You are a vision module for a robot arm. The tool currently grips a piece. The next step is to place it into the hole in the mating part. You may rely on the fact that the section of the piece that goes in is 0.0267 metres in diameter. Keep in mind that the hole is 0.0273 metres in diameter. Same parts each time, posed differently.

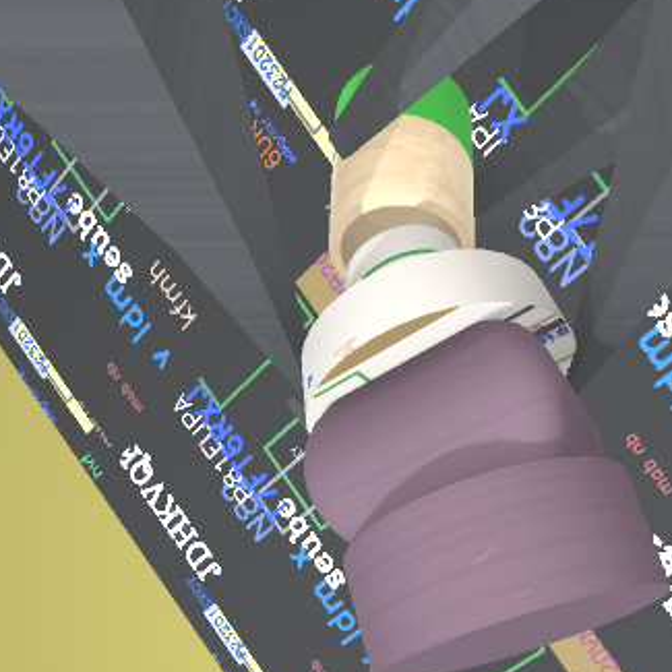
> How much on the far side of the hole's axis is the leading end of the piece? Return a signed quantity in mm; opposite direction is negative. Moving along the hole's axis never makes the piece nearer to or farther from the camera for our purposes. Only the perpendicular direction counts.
0.3

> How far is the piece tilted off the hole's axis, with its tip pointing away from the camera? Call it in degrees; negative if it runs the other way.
0

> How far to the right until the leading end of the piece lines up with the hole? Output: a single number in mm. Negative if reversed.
0.1

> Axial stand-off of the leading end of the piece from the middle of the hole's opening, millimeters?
3.7 mm

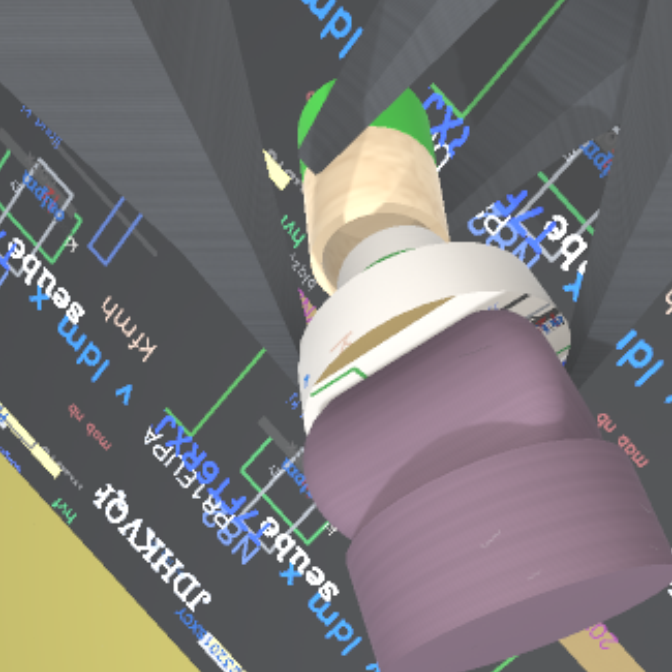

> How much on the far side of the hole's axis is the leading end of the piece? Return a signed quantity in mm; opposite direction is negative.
-2.8

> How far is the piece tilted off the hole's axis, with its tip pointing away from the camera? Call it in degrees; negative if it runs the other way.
0

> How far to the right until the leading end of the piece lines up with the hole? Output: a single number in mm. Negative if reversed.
-2.2

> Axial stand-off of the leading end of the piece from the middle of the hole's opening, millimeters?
6.1 mm

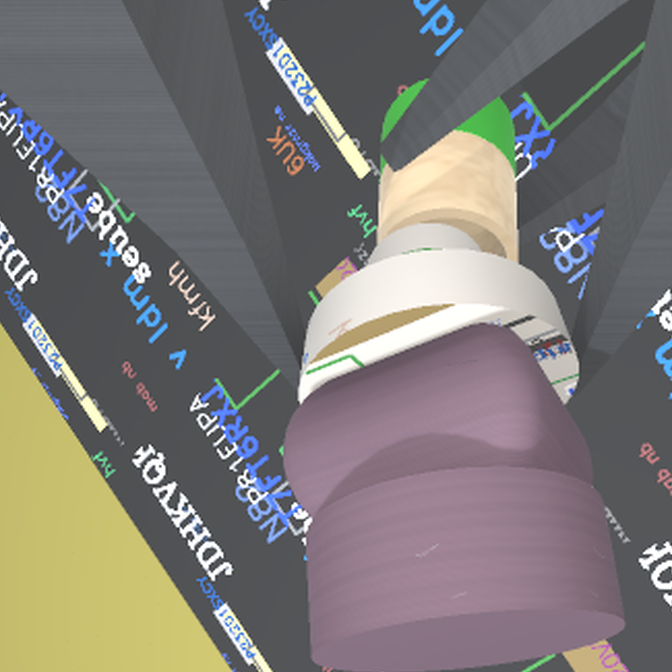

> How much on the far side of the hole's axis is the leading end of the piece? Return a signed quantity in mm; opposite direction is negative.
-3.0

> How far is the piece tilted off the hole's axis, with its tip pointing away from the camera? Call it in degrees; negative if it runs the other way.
0

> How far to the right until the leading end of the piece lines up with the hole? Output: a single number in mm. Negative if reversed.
5.0

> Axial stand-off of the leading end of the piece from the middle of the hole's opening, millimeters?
3.4 mm

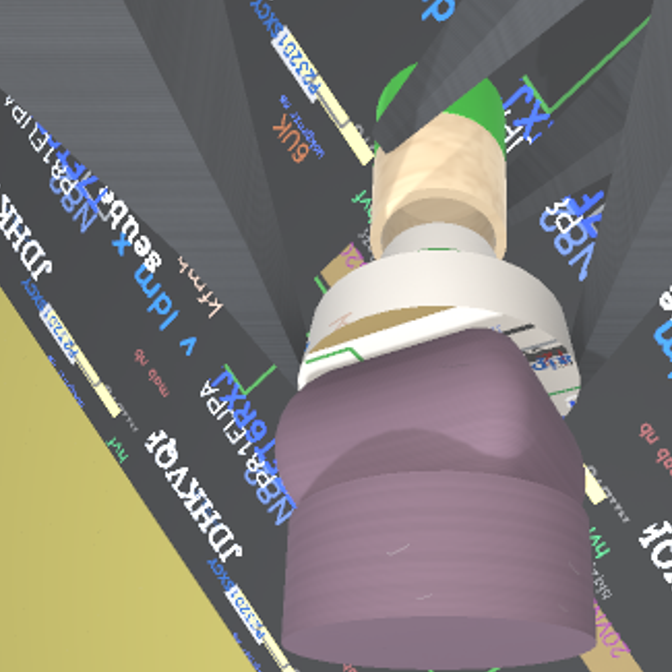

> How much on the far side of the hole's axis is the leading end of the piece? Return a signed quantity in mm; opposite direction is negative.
-6.3

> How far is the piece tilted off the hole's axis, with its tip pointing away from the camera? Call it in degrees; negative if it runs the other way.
0

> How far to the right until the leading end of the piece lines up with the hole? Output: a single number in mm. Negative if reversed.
-0.2

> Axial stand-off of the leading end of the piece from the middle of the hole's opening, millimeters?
11.8 mm

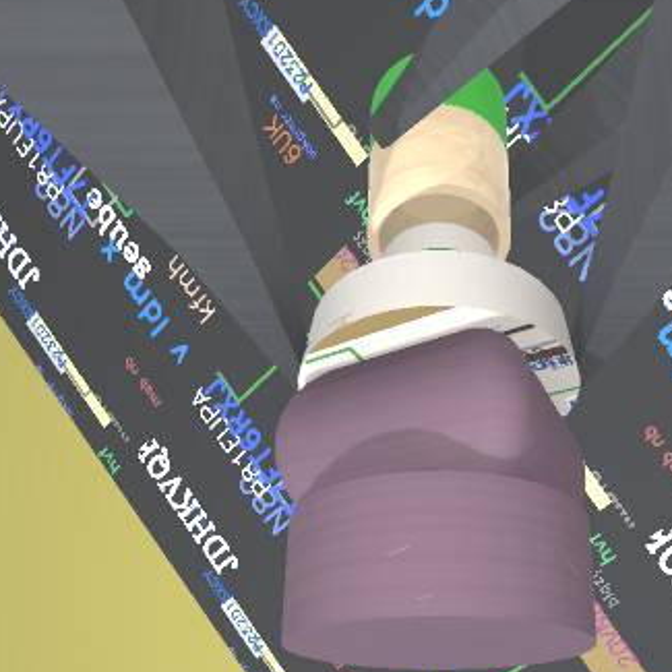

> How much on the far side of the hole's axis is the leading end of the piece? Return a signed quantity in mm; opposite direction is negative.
0.0

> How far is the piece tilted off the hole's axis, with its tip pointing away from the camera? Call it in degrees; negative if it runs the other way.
0

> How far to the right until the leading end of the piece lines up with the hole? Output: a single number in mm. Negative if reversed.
0.0

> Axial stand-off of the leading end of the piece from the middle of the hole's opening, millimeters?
6.3 mm

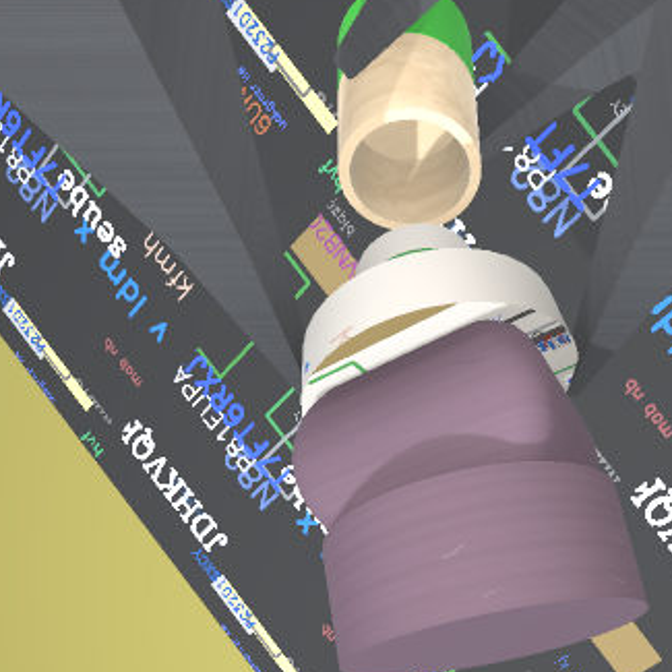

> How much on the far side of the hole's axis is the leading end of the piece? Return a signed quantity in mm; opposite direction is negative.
3.2

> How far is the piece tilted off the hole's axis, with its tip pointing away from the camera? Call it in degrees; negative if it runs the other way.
0

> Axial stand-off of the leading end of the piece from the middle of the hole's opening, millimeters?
22.5 mm
